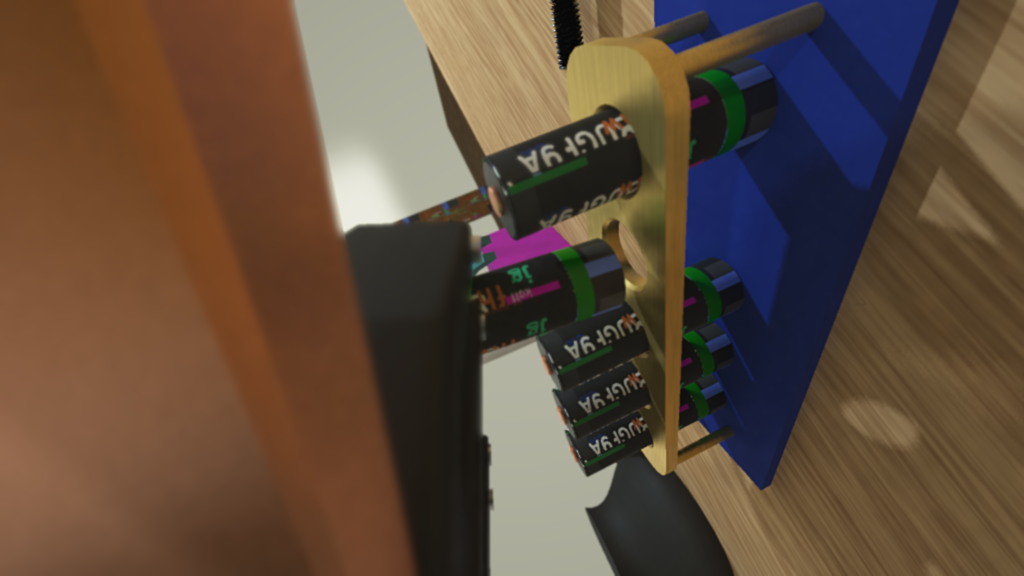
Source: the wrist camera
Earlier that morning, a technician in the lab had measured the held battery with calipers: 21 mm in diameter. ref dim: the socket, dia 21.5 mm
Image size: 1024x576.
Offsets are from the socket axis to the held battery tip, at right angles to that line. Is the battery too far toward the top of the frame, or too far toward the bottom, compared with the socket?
Too far toward the bottom
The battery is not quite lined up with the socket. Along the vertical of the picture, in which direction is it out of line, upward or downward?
Downward
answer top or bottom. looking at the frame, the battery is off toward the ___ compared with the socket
bottom
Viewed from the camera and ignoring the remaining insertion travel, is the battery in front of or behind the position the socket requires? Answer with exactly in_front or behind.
in_front
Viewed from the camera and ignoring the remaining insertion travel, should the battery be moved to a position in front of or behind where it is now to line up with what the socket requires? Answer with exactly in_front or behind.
behind
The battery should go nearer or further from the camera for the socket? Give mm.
Further, 3.2 mm.
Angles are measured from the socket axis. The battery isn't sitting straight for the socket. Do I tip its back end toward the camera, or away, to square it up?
Away
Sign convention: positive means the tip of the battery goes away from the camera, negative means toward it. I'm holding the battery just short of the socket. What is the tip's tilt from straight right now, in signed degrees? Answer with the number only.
4
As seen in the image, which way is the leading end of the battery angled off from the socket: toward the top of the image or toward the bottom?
bottom
